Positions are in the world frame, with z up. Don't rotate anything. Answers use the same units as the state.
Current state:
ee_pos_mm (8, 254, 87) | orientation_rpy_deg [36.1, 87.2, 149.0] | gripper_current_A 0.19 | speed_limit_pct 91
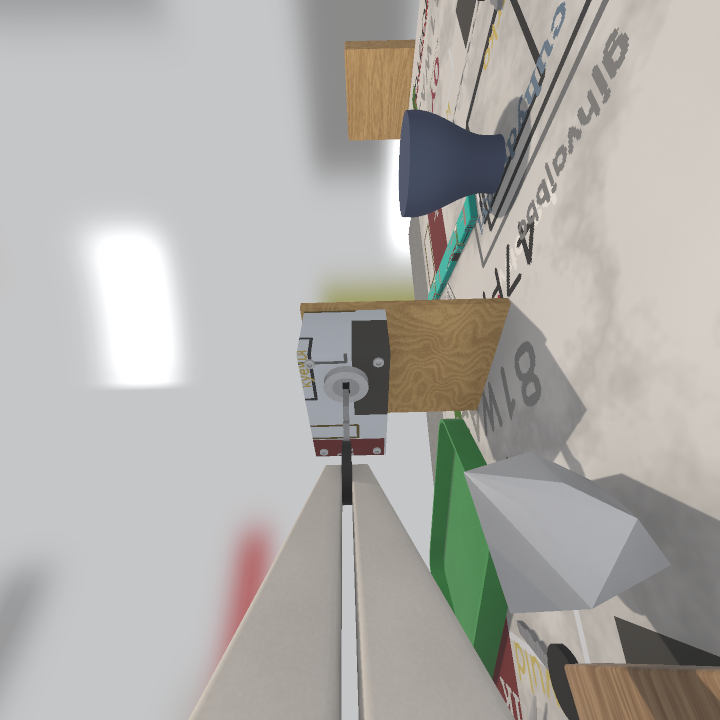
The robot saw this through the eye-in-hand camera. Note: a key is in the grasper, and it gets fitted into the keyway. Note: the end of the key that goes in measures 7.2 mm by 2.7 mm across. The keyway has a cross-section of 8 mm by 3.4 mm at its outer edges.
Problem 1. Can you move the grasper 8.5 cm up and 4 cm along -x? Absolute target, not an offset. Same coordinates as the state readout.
(-32, 254, 172)
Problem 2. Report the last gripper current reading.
0.19 A
